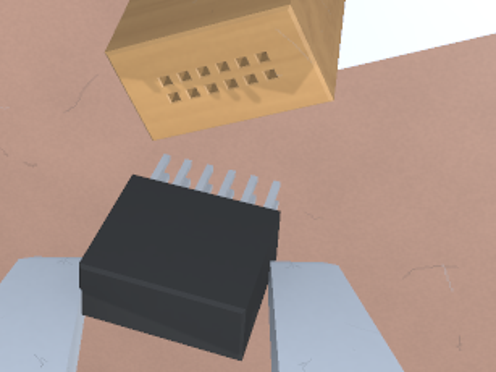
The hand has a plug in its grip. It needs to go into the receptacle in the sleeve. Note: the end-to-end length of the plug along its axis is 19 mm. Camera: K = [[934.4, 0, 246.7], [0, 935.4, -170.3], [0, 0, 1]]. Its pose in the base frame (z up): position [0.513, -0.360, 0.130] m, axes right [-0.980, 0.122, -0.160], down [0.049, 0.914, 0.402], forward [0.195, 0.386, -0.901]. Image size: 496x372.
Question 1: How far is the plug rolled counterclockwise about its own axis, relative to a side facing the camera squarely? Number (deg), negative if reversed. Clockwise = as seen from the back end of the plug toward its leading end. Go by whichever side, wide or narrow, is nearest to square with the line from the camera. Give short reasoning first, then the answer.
Across its leading end, its midline runs from (163, 165) to (279, 194)
Square to the camera, that would run from (166, 151) to (275, 208)
So it's rolled about 17° counterclockwise
=> +17

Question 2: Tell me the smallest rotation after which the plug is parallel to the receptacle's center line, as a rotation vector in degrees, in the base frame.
[-7, -6, 0]

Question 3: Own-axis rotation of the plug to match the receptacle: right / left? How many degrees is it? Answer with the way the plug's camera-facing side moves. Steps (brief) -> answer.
Across its leading end, its midline runs from (163, 165) to (279, 194)
Matched to the receptacle, that would run from (167, 188) to (275, 171)
So it's rolled about 25° right
=> left, 25°

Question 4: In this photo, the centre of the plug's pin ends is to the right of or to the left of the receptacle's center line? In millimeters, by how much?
right, 3.4 mm

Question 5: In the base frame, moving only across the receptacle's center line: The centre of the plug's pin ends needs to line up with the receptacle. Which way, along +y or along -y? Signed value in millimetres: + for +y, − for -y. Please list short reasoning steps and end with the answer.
Move right ≈ -3.4 mm, along [-0.94, 0.34, 0.00]
Move to the far side ≈ -5.0 mm, along [0.34, 0.94, 0.00]
y: -3.4 × 0.34 + -5.0 × 0.94 = -5.9 mm
=> -5.9

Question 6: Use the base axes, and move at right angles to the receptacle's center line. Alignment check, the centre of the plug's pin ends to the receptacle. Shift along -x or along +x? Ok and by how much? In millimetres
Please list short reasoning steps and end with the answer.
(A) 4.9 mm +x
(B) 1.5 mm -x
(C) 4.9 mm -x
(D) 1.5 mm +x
Move right ≈ -3.4 mm, along [-0.94, 0.34, 0.00]
Move to the far side ≈ -5.0 mm, along [0.34, 0.94, 0.00]
x: -3.4 × -0.94 + -5.0 × 0.34 = 1.5 mm
=> D

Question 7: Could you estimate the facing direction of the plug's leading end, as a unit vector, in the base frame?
[-0.10, 0.11, -0.99]

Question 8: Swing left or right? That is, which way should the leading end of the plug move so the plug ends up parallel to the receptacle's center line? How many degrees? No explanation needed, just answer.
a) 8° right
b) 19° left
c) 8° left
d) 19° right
c

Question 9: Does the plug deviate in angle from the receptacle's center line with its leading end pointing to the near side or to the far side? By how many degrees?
far side, 4°

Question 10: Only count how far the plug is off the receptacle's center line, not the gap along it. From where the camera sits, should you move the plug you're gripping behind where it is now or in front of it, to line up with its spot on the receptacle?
In front

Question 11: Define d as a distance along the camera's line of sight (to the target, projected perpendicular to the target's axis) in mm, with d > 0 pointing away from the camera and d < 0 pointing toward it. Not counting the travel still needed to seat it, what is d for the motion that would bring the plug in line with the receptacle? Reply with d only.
-5.0

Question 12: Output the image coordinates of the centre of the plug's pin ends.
(220, 179)

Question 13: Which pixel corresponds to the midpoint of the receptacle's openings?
(217, 78)

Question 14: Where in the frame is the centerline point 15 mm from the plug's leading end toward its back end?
(174, 279)

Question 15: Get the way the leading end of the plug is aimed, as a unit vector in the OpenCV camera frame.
[0.27, -0.30, 0.92]

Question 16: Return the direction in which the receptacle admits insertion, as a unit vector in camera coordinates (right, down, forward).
[0.16, -0.40, 0.90]

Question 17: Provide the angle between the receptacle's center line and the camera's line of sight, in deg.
40°

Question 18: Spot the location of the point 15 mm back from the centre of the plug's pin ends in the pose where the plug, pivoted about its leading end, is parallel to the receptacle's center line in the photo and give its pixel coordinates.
(191, 294)

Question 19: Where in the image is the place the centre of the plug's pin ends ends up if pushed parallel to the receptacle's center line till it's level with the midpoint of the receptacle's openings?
(235, 118)
